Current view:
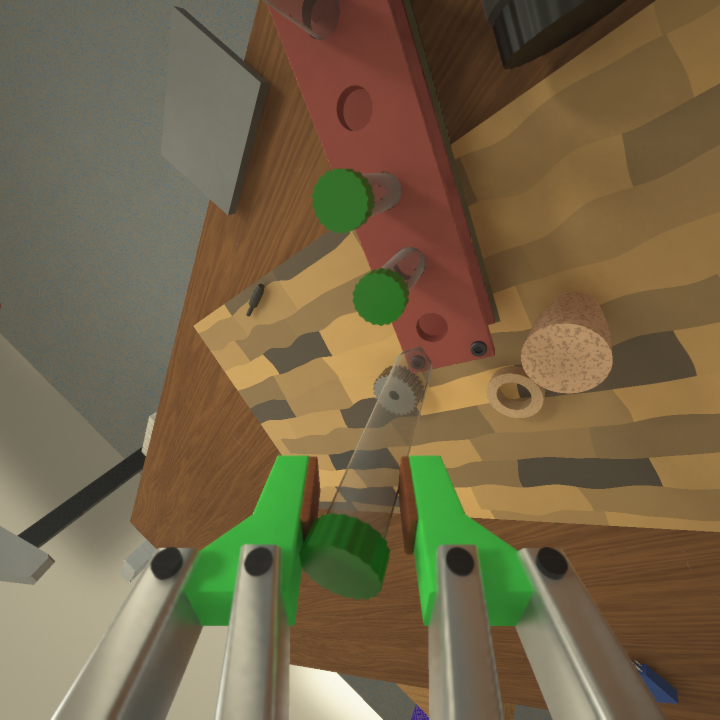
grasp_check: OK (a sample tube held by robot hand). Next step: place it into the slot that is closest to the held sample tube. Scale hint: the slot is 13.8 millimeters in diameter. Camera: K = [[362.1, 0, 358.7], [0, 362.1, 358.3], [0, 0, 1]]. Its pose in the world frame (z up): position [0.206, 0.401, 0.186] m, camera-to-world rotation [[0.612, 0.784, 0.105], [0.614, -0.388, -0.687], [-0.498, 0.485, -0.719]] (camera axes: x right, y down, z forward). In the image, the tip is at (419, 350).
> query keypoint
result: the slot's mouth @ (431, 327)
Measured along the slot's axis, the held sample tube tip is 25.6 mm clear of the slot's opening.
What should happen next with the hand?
Swing the sample tube's rear end 3 degrees nearer to the camera, pivoting on its tip. Shift the sample tube 1.3 mm to the right and 0.7 mm further from the camera. Then guide it straight in.

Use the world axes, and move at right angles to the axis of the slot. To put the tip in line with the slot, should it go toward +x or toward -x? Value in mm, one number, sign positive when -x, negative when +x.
-1.5

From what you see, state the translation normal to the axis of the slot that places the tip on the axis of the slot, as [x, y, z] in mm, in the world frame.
[1.5, 0.1, -0.1]

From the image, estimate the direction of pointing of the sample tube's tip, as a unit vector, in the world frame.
[-0.12, -0.17, -0.98]

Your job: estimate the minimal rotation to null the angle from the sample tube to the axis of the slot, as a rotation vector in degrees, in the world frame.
[-2, -2, 1]
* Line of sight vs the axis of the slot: 23 degrees
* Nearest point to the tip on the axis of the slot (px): (422, 353)
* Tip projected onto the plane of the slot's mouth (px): (429, 325)
